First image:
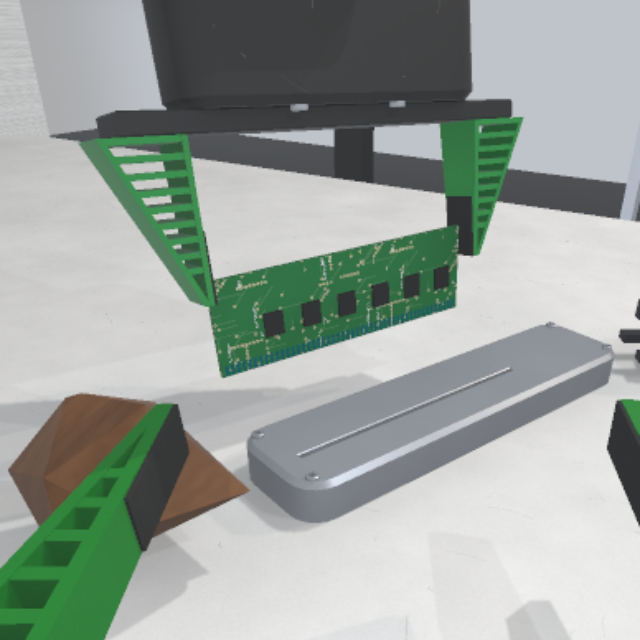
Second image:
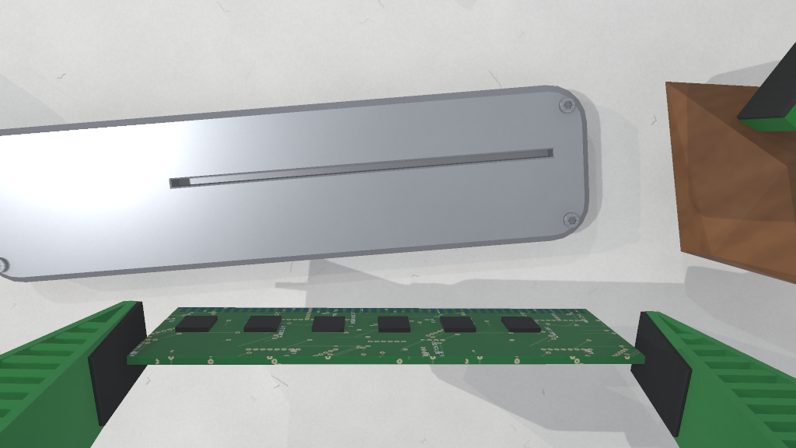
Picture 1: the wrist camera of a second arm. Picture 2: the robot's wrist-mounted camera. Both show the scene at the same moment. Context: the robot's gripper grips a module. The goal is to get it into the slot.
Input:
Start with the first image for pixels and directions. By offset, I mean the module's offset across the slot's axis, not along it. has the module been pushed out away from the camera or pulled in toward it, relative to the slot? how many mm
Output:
pushed out away from the camera, 23.0 mm

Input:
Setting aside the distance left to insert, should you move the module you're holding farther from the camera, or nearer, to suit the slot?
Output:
Nearer

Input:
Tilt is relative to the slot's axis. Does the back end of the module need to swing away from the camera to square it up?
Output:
Yes

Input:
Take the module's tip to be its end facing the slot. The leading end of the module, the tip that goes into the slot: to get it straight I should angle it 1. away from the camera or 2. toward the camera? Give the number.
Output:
2

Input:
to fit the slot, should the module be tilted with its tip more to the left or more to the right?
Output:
left

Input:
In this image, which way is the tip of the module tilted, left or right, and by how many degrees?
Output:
Right, 3 degrees

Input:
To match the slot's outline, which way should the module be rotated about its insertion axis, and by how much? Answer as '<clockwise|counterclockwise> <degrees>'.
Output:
counterclockwise 6

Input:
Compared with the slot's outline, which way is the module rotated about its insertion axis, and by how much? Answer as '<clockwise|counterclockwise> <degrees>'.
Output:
clockwise 6

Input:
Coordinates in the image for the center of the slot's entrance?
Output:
(419, 406)

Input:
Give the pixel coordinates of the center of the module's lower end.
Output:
(349, 338)

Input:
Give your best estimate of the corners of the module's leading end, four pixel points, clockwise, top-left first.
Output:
(228, 374), (448, 307), (450, 308), (230, 376)

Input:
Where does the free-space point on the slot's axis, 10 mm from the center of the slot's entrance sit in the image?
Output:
(420, 380)

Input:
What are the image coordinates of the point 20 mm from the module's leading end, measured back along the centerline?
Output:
(346, 285)

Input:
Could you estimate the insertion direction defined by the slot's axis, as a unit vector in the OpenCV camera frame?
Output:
[-0.04, 0.84, 0.54]

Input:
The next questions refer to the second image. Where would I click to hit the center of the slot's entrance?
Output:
(361, 168)

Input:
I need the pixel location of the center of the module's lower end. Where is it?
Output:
(386, 311)

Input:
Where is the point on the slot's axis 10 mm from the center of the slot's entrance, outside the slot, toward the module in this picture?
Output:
(359, 170)

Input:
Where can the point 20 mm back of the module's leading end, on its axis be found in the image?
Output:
(389, 339)

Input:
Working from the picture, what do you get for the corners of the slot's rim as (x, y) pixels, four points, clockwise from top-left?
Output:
(179, 179), (544, 149), (545, 157), (180, 186)

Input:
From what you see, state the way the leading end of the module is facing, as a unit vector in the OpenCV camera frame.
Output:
[-0.06, -0.15, 0.99]

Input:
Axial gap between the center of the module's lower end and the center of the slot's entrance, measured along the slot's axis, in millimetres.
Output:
14.4 mm

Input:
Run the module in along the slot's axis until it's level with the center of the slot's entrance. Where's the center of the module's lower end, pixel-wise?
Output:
(387, 295)

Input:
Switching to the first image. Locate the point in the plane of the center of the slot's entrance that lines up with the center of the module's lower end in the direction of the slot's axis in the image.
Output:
(349, 374)
